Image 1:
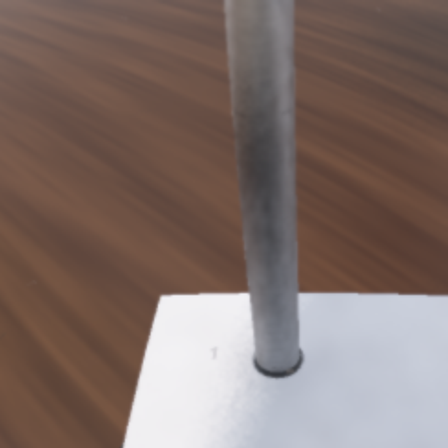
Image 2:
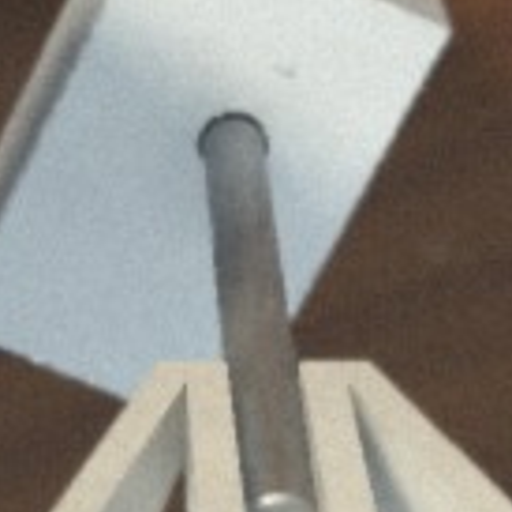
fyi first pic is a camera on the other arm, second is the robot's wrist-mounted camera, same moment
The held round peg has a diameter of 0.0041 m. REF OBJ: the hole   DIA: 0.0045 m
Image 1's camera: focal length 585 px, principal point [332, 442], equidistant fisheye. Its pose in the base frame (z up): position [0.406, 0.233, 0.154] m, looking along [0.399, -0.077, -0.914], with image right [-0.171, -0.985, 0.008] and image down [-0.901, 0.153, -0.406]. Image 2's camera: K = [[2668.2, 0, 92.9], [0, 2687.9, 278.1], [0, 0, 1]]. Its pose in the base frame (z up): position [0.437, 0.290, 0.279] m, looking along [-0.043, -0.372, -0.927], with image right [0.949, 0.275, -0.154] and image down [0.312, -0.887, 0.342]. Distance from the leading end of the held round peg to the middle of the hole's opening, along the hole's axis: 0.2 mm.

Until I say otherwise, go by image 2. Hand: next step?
It's lined up and straight, so slide it straight in.
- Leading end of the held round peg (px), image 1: [278, 357]
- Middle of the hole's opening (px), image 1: [278, 358]
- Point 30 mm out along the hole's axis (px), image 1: [260, 40]
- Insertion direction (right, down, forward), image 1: [-0.02, 0.56, 0.83]
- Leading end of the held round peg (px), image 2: [233, 145]
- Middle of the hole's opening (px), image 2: [232, 144]
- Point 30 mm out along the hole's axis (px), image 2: [257, 345]
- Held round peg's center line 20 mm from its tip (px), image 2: [248, 272]
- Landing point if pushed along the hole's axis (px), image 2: [232, 144]
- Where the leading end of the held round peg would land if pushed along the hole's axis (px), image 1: [278, 358]
